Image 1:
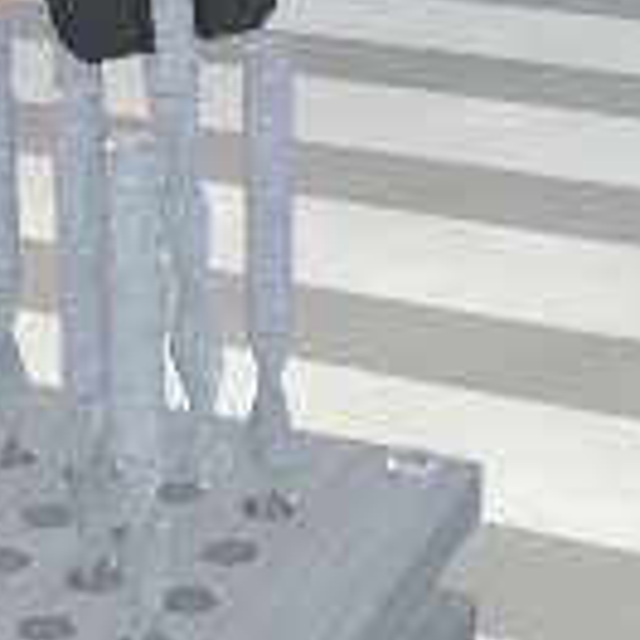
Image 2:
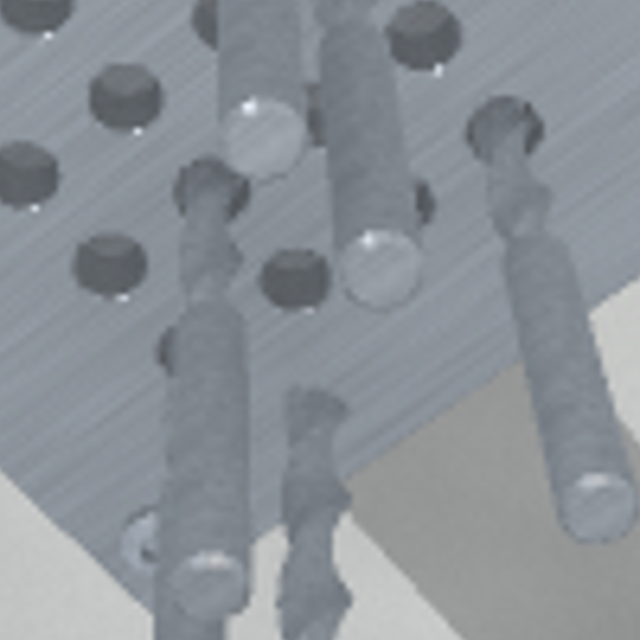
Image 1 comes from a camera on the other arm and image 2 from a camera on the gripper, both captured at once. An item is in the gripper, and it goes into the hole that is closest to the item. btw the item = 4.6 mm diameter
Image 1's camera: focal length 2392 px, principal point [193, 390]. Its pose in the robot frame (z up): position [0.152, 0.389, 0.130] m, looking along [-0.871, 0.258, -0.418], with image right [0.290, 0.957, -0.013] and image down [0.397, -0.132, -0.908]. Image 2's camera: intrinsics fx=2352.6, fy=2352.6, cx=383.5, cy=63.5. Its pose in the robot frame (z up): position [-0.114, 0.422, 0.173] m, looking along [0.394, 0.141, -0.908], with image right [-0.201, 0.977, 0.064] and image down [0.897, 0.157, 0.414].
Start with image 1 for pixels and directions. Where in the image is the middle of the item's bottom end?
[207, 469]
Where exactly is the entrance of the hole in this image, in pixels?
[189, 597]
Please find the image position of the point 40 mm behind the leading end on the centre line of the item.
[166, 22]
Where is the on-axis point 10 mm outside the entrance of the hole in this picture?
[187, 499]
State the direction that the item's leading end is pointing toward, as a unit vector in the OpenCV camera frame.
[0.09, 0.92, 0.37]
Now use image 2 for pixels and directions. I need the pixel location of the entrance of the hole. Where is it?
[295, 282]
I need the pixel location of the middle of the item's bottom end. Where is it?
[317, 402]
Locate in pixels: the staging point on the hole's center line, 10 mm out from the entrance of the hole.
[299, 353]
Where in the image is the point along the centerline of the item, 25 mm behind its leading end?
[315, 605]
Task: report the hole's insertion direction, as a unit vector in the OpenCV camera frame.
[-0.06, -0.41, 0.91]
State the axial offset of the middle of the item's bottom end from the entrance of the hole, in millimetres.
13.4 mm
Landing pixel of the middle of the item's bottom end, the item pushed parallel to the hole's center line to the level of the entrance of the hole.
[310, 303]
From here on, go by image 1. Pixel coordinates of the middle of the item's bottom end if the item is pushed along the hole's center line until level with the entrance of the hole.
[209, 603]
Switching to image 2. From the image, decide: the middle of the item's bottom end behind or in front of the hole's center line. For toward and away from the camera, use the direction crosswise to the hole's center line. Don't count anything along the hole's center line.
Behind
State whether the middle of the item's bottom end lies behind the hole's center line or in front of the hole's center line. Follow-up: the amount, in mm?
Behind, 1.9 mm
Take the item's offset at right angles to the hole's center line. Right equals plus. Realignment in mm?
-1.0 mm
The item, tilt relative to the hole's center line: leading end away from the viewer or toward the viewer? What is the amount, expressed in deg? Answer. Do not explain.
Away, 5°
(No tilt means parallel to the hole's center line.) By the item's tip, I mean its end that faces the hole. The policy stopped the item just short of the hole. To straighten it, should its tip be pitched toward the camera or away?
Its tip should be pitched toward the camera.
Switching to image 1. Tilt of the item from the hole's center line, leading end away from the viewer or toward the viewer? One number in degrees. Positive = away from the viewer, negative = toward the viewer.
-3
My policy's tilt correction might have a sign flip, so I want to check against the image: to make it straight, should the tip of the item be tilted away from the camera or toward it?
The tip should be tilted away from the camera.
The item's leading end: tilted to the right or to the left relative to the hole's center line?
Right
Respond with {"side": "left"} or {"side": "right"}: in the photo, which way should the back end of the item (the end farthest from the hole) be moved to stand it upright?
{"side": "right"}
